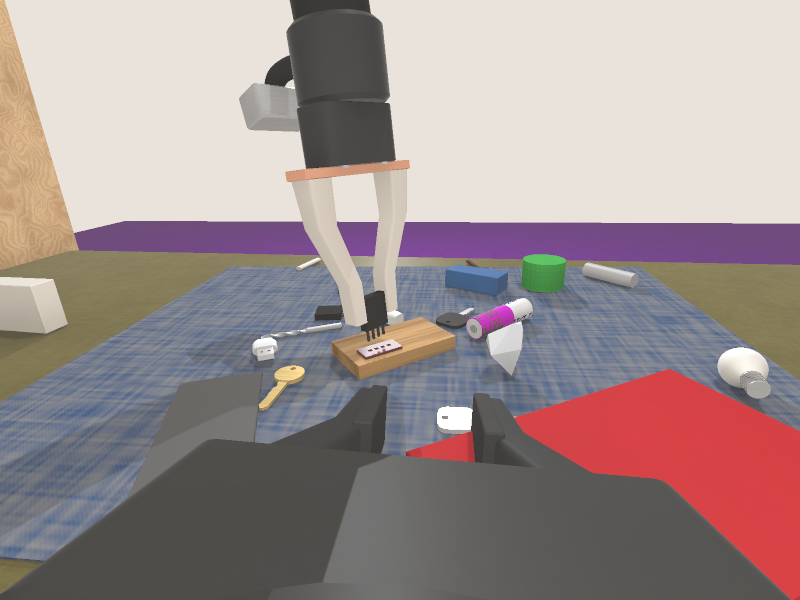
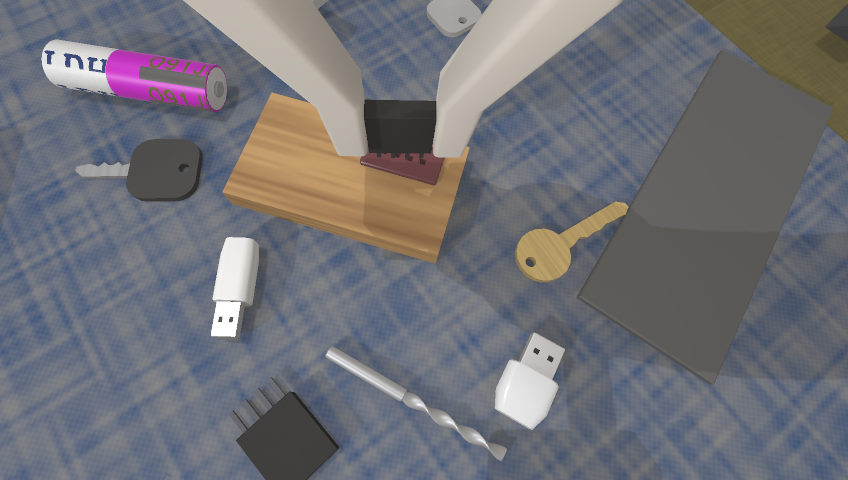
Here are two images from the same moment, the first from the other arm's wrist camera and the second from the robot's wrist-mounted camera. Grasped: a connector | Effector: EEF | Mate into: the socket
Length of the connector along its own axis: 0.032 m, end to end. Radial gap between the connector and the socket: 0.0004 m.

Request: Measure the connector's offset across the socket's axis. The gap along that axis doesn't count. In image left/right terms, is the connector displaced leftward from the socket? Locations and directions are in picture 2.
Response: Yes

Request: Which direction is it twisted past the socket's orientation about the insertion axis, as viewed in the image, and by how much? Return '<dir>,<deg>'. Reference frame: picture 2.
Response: counterclockwise,17.0

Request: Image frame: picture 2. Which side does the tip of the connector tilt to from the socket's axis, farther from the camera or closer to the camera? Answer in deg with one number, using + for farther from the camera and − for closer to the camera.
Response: 5.8

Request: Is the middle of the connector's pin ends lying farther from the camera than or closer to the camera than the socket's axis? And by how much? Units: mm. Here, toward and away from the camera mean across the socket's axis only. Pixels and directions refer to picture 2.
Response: 4 mm closer

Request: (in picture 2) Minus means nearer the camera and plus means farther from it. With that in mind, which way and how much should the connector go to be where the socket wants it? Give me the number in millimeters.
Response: +4 mm
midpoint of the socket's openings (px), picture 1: [379, 347]
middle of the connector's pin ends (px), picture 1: [376, 337]
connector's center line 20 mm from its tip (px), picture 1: [372, 311]
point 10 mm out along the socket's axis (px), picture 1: [378, 335]
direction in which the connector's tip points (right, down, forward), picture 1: [0.11, 0.95, 0.29]
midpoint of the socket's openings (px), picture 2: [403, 155]
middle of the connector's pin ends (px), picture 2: [400, 155]
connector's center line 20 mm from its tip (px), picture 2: [400, 129]
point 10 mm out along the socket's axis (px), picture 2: [403, 141]
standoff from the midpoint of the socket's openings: 6 mm
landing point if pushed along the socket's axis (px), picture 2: [400, 164]
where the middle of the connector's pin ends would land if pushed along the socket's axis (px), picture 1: [376, 345]

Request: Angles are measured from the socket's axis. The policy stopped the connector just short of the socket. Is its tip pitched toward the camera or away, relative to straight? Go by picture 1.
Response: Its tip is pitched toward the camera.

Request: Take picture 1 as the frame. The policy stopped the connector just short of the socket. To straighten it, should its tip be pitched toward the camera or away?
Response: Its tip should be pitched away from the camera.

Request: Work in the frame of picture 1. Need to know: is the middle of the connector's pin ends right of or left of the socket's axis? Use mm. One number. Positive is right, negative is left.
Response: -2

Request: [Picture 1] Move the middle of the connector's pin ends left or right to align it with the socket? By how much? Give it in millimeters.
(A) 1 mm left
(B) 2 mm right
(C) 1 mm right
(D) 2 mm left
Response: B
